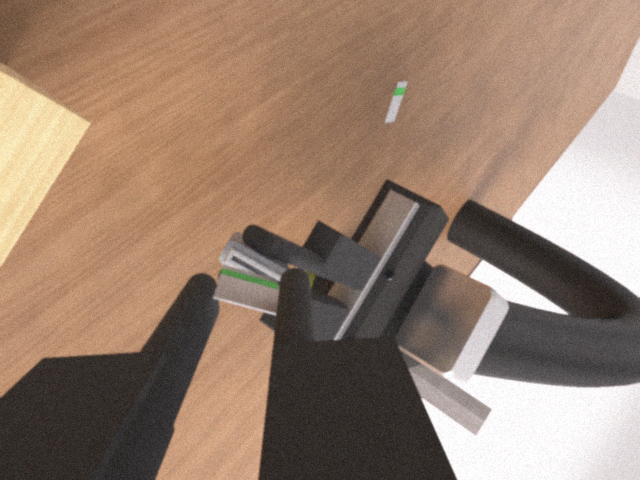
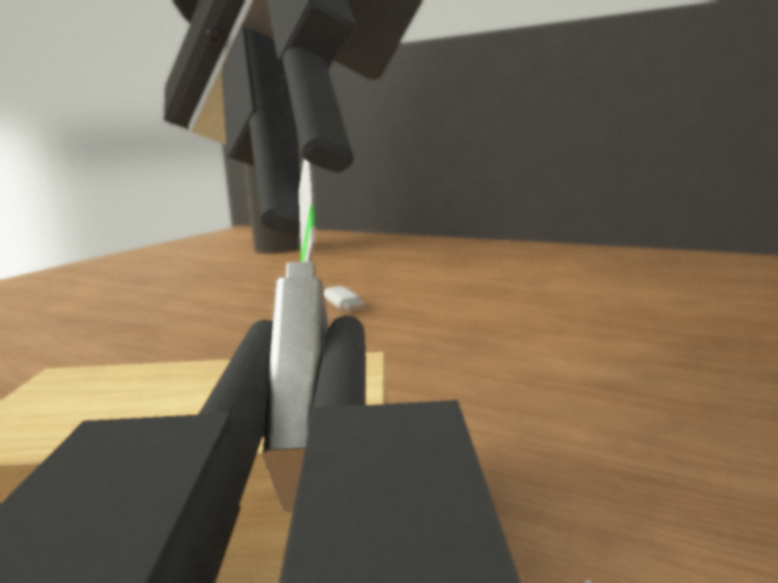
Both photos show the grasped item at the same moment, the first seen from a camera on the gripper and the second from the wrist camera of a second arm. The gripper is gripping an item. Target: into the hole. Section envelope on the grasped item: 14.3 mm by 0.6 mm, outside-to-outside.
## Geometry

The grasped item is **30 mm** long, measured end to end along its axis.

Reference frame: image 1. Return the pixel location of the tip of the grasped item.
[250, 273]
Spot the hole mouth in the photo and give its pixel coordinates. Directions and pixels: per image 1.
[256, 270]
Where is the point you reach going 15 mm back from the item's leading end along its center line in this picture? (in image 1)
[249, 287]
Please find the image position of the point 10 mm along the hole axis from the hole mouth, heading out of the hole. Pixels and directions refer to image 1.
[256, 276]
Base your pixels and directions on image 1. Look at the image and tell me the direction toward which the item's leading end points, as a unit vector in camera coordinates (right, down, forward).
[-0.12, -0.16, 0.98]
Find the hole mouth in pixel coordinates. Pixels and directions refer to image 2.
[306, 295]
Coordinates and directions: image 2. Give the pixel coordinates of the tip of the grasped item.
[308, 267]
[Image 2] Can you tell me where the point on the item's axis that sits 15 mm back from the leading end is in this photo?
[306, 213]
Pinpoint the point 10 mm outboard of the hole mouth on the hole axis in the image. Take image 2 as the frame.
[308, 255]
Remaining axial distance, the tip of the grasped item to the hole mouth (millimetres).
8.7 mm
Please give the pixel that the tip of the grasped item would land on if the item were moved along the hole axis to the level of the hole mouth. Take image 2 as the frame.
[306, 301]
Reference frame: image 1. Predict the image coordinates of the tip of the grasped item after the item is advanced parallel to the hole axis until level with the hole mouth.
[250, 268]
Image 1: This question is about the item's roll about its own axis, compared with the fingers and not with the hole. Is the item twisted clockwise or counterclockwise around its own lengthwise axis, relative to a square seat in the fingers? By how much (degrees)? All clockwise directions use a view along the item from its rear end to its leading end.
21° clockwise
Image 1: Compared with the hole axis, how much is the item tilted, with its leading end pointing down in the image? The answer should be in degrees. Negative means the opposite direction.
-4
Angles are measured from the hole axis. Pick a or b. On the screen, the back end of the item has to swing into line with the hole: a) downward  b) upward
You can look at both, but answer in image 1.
b
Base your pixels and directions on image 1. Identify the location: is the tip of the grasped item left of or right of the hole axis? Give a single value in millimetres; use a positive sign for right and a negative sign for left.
-1.6
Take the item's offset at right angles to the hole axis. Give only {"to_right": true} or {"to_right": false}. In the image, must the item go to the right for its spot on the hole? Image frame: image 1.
{"to_right": true}
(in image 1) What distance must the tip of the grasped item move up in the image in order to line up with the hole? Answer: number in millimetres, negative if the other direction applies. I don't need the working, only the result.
-0.8
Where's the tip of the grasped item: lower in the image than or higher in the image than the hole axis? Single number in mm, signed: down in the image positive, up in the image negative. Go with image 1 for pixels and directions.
-0.8
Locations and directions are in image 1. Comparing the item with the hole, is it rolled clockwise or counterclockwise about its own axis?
Counterclockwise
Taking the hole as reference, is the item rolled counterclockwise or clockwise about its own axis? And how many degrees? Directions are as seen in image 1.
14° counterclockwise
